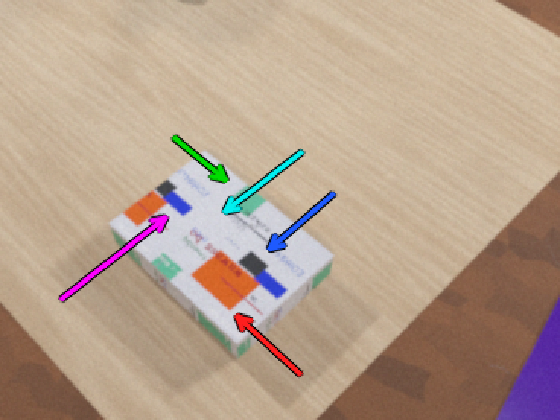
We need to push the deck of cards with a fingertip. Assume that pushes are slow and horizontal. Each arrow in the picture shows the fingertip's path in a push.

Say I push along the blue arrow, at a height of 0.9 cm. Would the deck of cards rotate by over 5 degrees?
Yes
